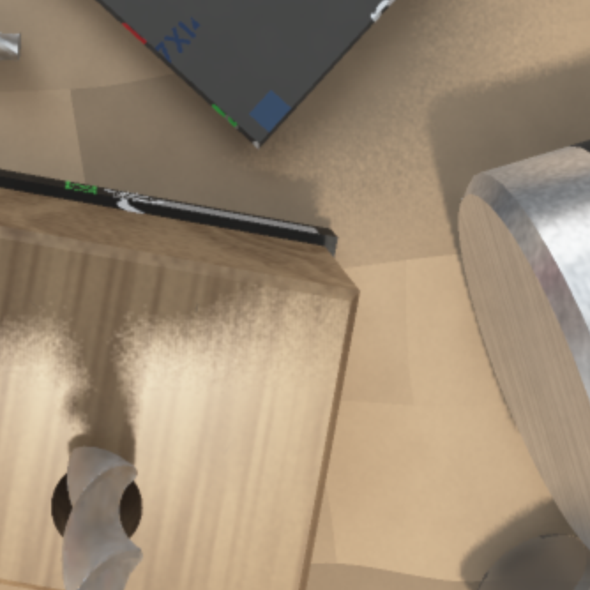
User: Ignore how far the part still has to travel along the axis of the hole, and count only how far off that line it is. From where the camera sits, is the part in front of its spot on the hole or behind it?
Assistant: in front
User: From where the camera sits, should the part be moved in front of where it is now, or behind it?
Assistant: behind
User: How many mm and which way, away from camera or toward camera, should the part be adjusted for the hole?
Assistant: 5.5 mm away from the camera.
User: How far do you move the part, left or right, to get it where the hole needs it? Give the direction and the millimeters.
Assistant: 0.6 mm left
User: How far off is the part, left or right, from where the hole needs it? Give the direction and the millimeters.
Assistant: 0.6 mm right
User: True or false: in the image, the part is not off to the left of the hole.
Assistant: True
